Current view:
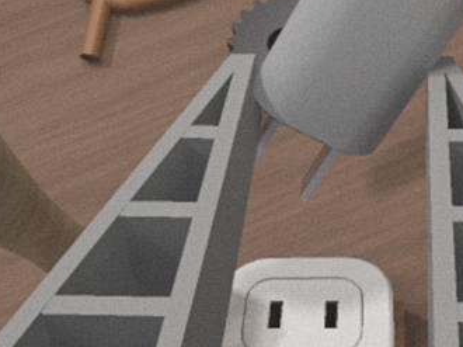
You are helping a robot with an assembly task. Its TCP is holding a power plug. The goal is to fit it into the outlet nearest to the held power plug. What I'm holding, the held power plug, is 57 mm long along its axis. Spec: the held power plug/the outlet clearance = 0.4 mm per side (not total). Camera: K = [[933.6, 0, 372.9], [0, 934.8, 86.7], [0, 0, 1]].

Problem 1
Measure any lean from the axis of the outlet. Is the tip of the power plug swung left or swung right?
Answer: It's swung left.
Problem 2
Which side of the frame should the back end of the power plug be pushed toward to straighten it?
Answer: Left
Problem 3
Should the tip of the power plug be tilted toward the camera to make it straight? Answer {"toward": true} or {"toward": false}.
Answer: {"toward": false}
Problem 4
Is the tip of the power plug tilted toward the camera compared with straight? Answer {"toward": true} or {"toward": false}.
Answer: {"toward": true}
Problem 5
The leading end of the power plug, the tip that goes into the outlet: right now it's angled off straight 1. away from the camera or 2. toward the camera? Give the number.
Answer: 2
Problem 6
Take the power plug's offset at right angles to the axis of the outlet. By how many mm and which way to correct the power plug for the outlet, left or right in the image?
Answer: 3.1 mm right
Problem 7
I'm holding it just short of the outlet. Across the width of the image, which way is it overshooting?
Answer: To the left.
